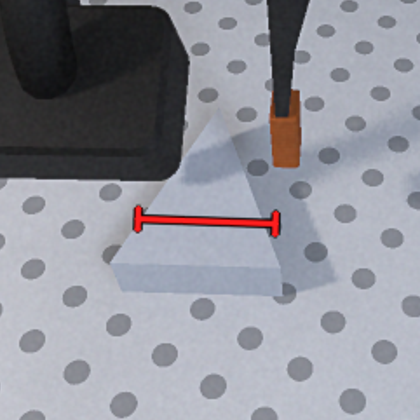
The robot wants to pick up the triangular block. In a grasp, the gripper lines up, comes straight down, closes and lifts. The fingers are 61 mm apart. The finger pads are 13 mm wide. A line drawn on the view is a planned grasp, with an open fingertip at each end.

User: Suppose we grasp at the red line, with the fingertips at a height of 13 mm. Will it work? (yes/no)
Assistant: yes
